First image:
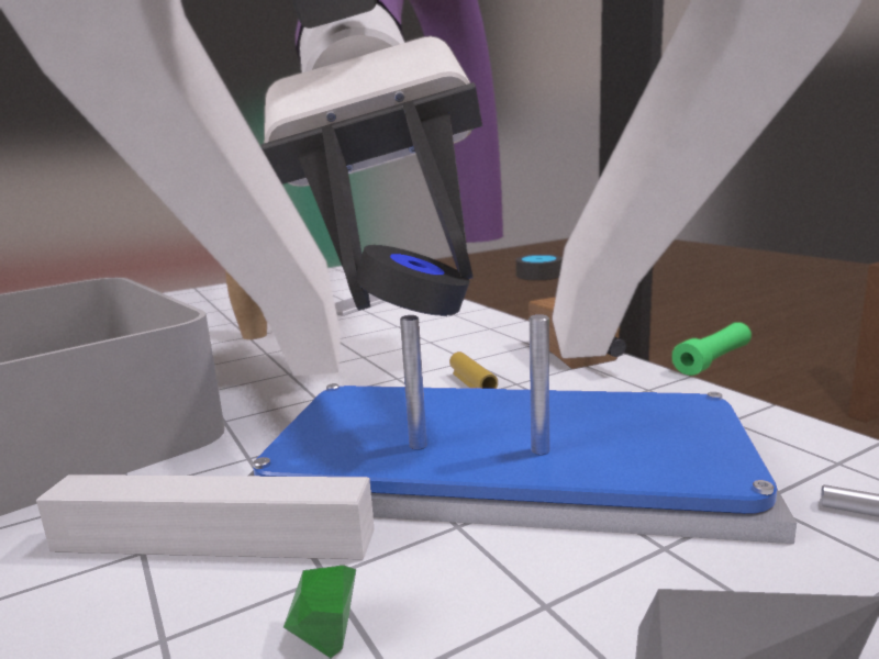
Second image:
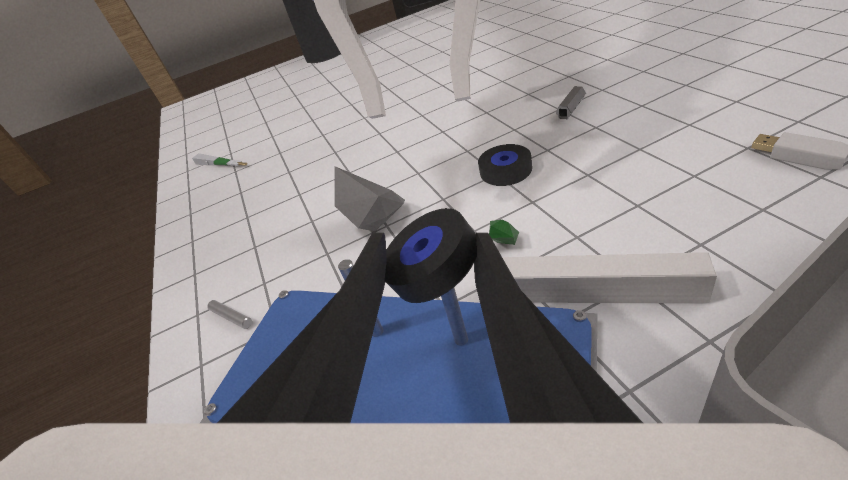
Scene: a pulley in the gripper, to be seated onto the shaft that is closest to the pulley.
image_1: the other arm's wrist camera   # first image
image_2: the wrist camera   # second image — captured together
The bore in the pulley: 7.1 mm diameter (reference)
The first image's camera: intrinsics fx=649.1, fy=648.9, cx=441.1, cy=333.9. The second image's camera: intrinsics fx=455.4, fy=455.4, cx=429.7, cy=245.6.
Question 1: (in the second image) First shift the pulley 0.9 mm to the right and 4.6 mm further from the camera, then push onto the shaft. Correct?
Not yet. Swing the pulley's tail end 20° to the right and 7° nearer to the camera, pivoting on its bottom. Then make that move, and push it straight on.
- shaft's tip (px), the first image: [409, 316]
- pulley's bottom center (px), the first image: [407, 294]
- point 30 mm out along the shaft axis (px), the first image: [403, 231]
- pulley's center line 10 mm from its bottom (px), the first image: [416, 268]
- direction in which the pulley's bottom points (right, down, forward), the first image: [-0.31, 0.91, 0.29]
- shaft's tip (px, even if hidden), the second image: [440, 267]
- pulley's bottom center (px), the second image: [437, 264]
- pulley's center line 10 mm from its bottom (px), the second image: [423, 247]
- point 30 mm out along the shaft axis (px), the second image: [424, 211]
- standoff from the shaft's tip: 6.9 mm
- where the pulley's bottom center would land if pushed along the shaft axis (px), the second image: [440, 276]
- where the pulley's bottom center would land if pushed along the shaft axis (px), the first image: [409, 313]
